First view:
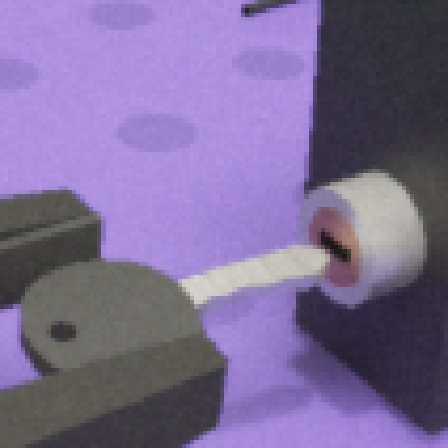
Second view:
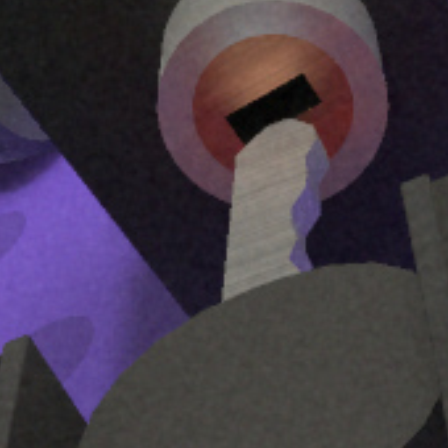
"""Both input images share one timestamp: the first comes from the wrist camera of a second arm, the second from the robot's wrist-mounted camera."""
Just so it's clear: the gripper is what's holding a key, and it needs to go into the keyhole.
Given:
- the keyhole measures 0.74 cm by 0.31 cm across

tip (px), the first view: (324, 260)

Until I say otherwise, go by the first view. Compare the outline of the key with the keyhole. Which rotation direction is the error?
Clockwise

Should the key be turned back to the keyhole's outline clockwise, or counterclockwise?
counterclockwise
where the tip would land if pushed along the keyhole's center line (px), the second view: (284, 125)
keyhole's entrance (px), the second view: (273, 109)
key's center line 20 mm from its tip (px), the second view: (278, 271)
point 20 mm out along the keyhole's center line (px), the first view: (226, 286)
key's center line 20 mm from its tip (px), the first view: (211, 295)
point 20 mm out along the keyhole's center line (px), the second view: (279, 232)
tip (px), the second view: (284, 135)
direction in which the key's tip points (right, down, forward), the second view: [-0.02, -0.57, 0.82]
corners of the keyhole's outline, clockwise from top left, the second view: (224, 116), (302, 72), (322, 102), (244, 146)
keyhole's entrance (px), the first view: (335, 247)
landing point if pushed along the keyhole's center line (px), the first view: (334, 256)
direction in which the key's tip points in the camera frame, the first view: [0.85, -0.24, 0.46]
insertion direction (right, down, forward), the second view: [-0.07, -0.54, 0.84]

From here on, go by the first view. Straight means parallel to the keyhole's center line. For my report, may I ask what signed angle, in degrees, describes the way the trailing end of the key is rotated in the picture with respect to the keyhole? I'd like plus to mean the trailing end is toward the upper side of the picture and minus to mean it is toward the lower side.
+2.1°

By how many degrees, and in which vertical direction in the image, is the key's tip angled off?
2.1° down

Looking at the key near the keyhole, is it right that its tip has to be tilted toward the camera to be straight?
No

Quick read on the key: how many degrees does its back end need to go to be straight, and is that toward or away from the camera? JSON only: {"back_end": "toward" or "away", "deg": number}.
{"back_end": "toward", "deg": 2.6}

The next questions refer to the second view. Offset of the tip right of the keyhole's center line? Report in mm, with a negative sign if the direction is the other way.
+1

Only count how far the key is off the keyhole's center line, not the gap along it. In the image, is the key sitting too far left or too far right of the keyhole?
Right
